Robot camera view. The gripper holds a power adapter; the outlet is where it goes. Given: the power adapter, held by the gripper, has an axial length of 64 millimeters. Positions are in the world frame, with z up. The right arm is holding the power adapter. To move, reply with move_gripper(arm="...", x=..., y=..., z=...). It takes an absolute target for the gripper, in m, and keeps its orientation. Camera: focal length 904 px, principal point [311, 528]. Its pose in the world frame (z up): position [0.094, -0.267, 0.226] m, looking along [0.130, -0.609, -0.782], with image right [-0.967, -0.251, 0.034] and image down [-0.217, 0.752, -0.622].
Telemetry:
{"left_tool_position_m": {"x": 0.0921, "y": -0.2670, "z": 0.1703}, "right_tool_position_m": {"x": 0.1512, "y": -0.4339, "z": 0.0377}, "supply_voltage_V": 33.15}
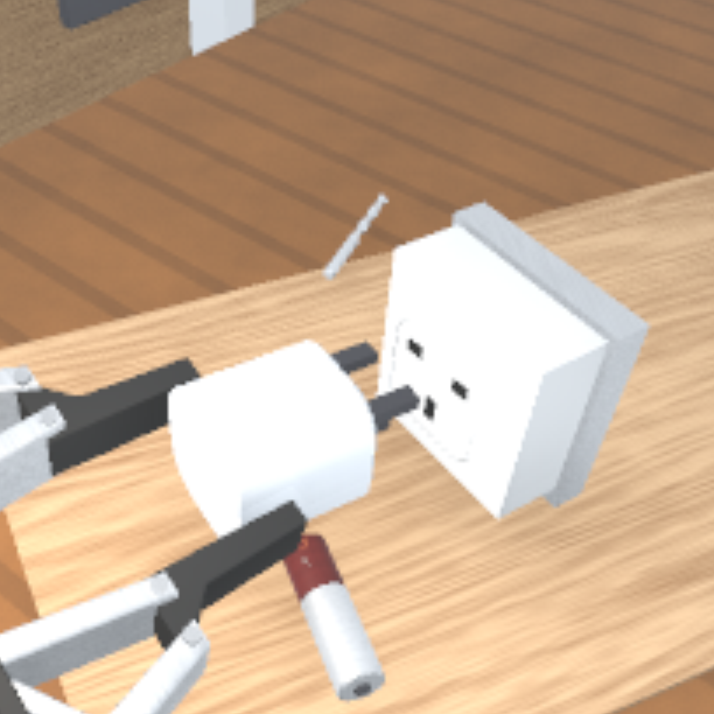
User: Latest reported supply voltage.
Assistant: 33.15 V

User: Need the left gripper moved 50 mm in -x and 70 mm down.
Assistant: move_gripper(arm="left", x=0.0421, y=-0.2670, z=0.1003)
